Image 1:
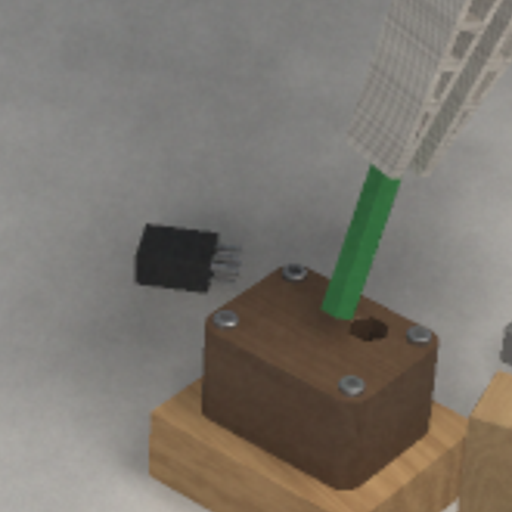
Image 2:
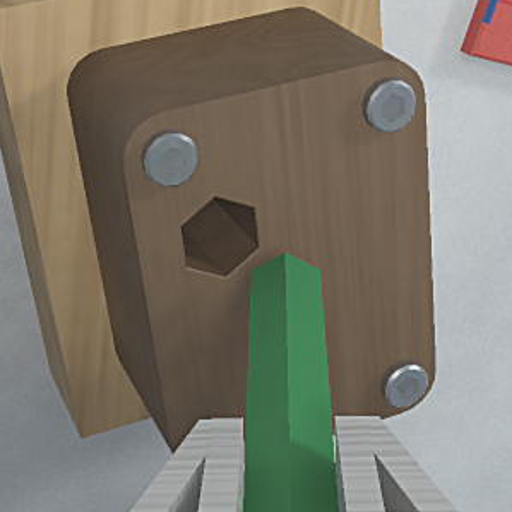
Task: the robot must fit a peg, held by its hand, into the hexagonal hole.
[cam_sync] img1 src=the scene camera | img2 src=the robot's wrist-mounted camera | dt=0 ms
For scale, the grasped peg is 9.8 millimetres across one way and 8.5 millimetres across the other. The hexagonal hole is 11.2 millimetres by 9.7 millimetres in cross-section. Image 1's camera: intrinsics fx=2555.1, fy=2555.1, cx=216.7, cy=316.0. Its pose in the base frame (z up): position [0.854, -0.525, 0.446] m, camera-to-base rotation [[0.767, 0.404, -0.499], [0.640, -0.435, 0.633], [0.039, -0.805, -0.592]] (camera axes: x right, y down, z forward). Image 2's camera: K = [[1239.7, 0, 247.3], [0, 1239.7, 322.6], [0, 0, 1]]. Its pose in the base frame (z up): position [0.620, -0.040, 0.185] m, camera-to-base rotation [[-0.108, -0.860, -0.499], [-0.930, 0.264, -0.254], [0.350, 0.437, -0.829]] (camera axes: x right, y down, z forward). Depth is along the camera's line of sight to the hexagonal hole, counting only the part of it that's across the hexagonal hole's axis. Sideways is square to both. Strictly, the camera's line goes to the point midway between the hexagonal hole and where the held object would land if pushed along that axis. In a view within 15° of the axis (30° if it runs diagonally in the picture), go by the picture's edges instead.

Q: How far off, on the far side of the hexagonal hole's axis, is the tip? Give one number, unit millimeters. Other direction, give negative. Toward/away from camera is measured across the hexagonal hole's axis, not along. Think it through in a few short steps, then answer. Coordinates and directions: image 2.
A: Image 2: tip at [285, 288], hexagonal hole at [221, 238]
Image 1: tip at [337, 311], hexagonal hole at [368, 328]
Let g be the gap along the axis, d the offset away from image 2's camera, and s the offset to the right in image 2
s ≈ 1.9 mm
In image 2 it looks 9.9 mm out along the axis: 0.5 g + 0.86 d - 0.01 s = 9.9
In image 1 it looks 3.6 mm out along the axis: 0.81 g + 0.04 d - 0.59 s = 3.6
Solving: g = 5.4 mm, d = 8.4 mm
So: 8.4
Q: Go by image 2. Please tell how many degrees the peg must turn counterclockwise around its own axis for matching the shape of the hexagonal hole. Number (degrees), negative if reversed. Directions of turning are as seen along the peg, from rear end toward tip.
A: 5
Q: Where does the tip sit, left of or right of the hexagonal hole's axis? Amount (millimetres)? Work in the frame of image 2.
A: 1.9 mm right
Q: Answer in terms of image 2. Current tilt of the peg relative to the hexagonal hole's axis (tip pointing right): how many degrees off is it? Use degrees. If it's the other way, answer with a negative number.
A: 17
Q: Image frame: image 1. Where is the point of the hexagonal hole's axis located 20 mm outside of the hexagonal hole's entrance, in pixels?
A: [374, 266]
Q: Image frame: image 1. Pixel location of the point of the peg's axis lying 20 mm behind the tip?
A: [361, 242]
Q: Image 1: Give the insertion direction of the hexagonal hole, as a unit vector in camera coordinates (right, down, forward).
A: [-0.04, 0.81, 0.59]
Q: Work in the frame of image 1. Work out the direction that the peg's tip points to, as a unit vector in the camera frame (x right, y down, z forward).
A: [-0.29, 0.89, 0.34]
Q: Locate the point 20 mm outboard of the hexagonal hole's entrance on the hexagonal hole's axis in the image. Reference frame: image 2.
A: [280, 306]
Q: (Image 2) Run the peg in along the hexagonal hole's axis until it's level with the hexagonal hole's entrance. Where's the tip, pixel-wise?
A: [269, 270]
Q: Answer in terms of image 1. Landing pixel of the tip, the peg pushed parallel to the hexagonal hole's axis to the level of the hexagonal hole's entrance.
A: [336, 328]
